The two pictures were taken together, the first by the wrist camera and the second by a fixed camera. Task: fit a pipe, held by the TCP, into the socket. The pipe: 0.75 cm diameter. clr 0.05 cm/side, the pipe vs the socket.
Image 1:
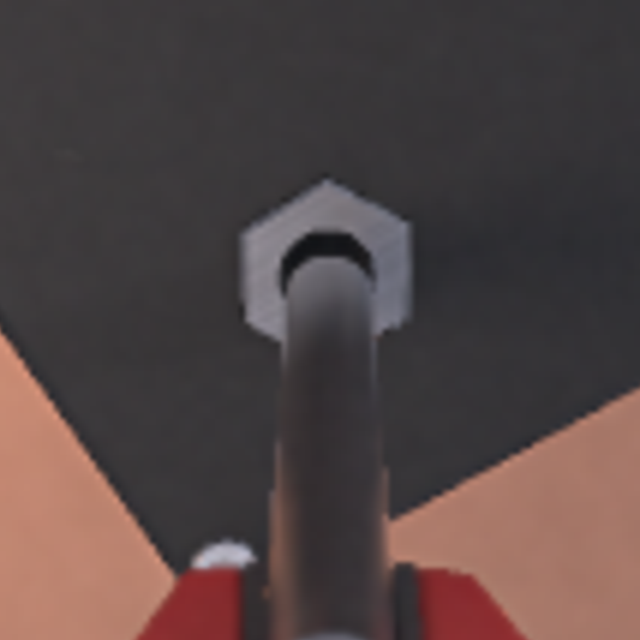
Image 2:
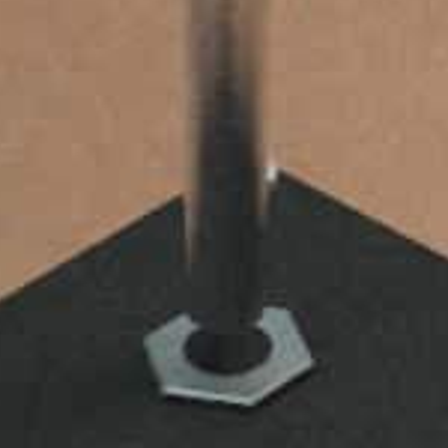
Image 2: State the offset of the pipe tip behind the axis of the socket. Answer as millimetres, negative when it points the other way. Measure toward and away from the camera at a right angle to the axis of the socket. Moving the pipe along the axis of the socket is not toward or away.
0
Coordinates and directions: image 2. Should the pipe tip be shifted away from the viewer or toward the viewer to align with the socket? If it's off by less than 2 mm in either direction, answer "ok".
ok
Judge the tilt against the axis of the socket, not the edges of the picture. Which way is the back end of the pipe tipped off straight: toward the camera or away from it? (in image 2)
The back end is tipped toward the camera.
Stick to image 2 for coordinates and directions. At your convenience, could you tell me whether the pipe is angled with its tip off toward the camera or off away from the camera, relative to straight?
Away
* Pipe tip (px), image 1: (328, 300)
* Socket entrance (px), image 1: (326, 277)
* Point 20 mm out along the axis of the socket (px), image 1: (336, 364)
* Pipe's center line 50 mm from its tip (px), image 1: (329, 546)
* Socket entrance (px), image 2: (227, 347)
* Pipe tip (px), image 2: (224, 307)
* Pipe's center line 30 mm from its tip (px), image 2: (227, 36)
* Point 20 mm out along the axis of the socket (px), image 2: (218, 171)
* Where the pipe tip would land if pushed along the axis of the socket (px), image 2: (226, 344)
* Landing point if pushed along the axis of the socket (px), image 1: (326, 282)
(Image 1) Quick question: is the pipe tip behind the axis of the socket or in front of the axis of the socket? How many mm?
0 mm
